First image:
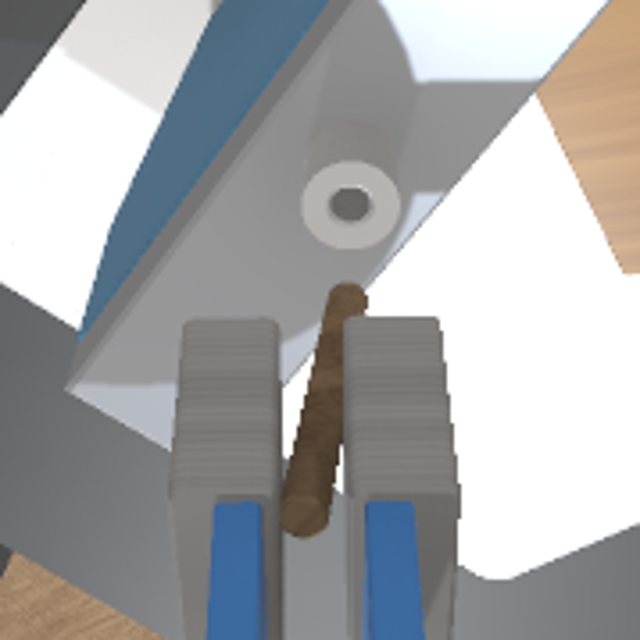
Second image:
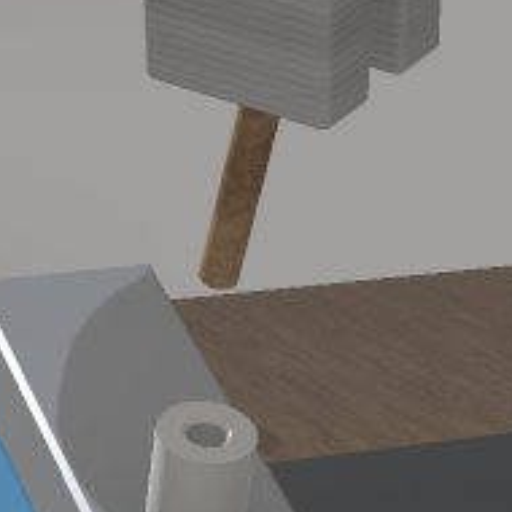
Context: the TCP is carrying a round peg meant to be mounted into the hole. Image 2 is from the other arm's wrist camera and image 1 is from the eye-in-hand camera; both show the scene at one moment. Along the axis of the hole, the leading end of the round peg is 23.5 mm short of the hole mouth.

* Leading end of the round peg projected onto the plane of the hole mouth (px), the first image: (349,216)
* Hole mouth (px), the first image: (350,206)
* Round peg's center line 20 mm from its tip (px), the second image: (251,145)
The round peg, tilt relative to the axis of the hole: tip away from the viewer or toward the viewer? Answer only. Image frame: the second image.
Toward
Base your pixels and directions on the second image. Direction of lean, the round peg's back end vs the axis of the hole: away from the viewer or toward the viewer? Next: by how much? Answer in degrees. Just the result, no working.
Away, 2°
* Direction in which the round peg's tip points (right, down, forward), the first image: [0.18, -0.48, 0.86]
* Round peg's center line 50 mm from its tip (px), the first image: (303,515)
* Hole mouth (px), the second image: (206,431)
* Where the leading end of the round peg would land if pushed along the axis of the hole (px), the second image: (197,426)
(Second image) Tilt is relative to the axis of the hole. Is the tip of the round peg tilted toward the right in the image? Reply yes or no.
no
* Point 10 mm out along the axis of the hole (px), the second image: (215,371)
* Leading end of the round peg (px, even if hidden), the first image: (348,298)
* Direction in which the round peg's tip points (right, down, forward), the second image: [-0.24, 0.78, 0.58]
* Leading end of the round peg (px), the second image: (217,280)
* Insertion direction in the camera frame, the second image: [-0.15, 0.77, 0.62]
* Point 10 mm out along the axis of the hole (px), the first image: (350,239)
